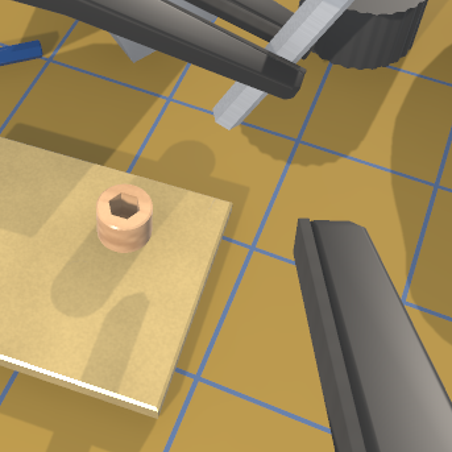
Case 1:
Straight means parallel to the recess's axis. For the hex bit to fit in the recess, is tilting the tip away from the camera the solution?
No
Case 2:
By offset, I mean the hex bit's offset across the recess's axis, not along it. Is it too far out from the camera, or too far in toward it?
Too far out from the camera, 17.7 mm.
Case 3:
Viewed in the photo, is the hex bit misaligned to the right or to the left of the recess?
Right
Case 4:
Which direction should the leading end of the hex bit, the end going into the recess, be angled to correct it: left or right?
right
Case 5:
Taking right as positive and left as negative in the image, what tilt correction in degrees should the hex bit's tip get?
23.3°
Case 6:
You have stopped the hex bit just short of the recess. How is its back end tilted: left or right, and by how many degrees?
Right, 23.3°
